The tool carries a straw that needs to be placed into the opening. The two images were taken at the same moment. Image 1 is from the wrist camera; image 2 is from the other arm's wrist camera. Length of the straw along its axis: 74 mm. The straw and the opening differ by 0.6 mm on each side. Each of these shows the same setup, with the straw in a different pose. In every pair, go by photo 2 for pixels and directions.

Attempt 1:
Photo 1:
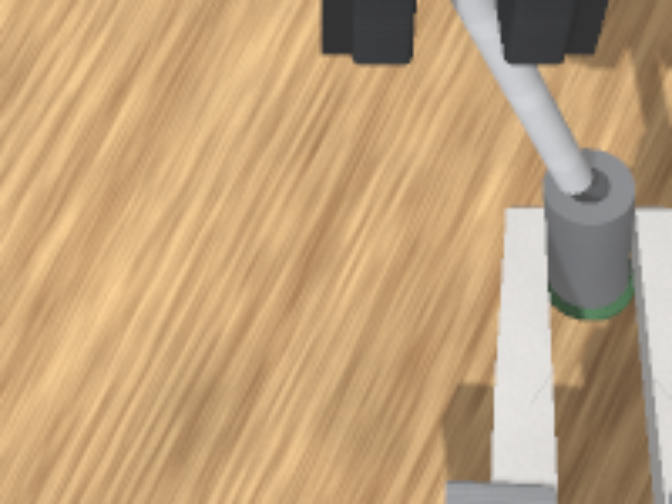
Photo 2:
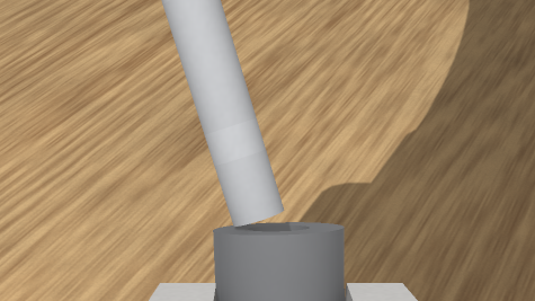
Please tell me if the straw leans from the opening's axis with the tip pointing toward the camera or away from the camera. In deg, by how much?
away, 2.3 degrees
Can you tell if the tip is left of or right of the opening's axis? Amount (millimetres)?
left, 2.4 mm
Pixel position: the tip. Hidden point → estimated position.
(258, 217)
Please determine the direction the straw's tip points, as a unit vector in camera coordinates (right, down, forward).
[0.30, 0.92, 0.24]

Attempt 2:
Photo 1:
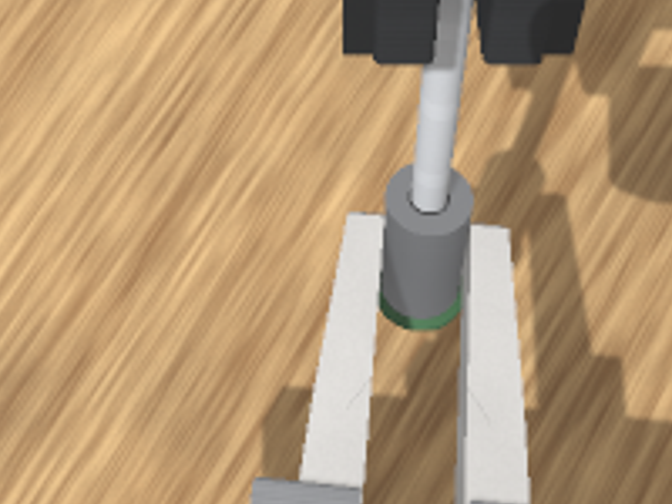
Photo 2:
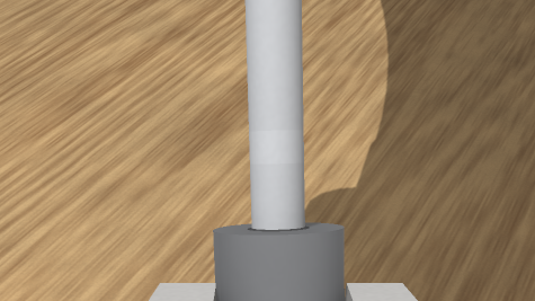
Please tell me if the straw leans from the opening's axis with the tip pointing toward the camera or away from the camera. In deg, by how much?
0.0 degrees
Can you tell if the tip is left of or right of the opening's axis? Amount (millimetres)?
0.0 mm
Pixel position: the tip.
(278, 227)
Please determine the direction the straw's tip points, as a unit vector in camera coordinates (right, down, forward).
[0.03, 0.98, 0.21]
